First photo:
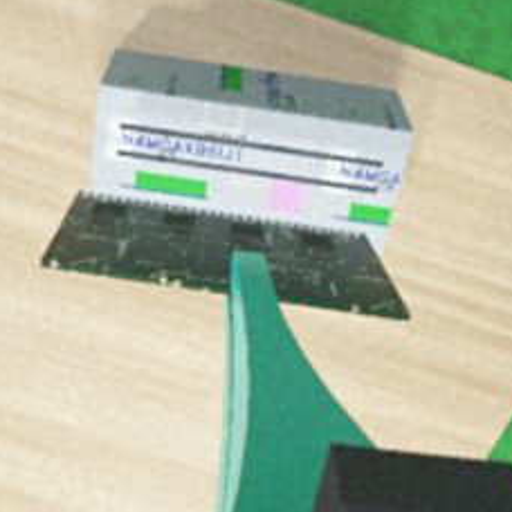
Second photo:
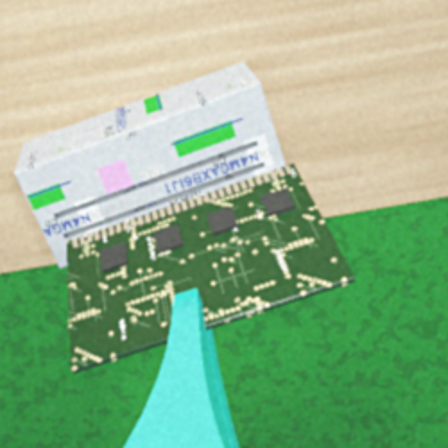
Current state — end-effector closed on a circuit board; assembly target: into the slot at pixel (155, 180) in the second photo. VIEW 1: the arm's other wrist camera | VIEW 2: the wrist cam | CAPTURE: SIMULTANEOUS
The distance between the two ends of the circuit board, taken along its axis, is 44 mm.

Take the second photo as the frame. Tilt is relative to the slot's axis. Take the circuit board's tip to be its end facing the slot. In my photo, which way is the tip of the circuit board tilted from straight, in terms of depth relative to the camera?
Toward the camera
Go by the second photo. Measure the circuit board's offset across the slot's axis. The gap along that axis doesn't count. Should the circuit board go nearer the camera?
No
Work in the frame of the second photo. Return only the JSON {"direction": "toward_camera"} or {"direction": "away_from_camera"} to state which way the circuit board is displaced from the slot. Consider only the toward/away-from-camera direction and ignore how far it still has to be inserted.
{"direction": "toward_camera"}
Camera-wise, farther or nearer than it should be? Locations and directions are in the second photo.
Nearer
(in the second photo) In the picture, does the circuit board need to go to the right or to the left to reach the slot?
It needs to go to the left.
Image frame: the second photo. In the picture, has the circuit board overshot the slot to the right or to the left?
It has overshot to the right.
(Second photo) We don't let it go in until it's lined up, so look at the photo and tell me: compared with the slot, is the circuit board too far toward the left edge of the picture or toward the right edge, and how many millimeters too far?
Toward the right edge, 5 mm
